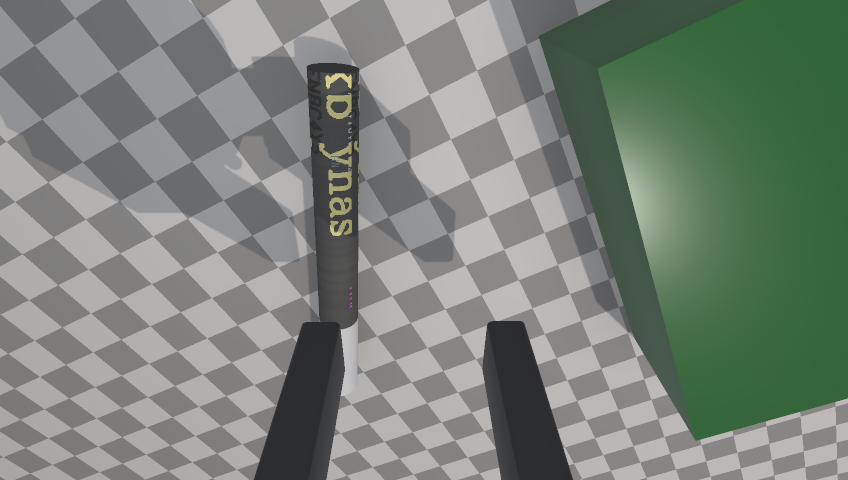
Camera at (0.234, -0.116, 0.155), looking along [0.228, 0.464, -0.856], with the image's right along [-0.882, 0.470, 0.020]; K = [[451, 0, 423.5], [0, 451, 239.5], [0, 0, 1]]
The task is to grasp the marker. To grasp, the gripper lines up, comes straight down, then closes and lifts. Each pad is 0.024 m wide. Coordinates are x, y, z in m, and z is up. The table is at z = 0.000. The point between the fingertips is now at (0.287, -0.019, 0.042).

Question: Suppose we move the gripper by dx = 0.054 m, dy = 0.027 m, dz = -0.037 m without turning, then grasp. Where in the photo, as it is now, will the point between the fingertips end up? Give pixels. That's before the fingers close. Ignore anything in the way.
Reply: (341, 366)

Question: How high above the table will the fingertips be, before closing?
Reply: 0.004 m

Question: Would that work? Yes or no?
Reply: Yes

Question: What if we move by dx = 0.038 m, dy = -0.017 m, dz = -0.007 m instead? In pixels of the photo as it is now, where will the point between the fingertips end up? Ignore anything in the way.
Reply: (296, 338)

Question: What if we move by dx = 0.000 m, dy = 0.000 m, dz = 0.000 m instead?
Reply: (413, 344)

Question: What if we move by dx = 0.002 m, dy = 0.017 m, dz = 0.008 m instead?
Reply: (430, 394)

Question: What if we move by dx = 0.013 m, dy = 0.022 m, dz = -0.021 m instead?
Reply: (411, 353)

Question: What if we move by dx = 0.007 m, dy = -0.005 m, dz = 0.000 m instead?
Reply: (389, 342)

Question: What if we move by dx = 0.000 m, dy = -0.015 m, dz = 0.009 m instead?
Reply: (391, 335)
